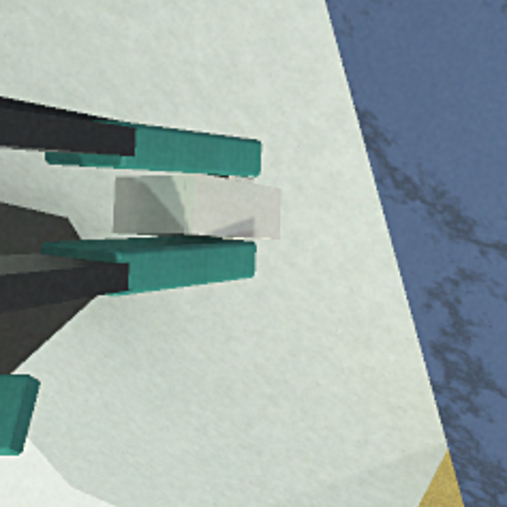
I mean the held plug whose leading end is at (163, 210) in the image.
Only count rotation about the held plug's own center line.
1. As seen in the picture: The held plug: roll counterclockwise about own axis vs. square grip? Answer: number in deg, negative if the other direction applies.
-5

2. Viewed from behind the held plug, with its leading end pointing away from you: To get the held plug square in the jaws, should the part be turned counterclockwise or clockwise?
counterclockwise

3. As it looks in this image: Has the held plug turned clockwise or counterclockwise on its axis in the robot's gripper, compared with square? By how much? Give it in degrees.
5° clockwise

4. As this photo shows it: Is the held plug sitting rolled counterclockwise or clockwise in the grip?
clockwise
